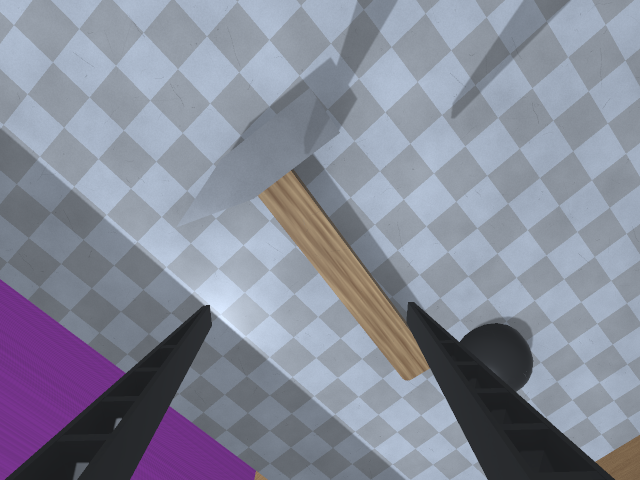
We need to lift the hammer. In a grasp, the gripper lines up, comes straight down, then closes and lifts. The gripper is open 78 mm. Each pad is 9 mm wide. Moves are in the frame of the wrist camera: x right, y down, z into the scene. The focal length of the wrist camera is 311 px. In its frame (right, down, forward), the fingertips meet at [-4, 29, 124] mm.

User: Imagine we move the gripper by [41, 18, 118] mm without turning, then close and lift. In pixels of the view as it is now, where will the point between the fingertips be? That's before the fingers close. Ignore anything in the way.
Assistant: [368, 300]

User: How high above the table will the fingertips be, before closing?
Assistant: 9 mm

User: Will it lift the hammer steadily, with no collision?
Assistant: No

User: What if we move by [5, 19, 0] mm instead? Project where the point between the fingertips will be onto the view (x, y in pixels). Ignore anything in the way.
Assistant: [321, 362]

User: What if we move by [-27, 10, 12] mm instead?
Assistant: [248, 330]
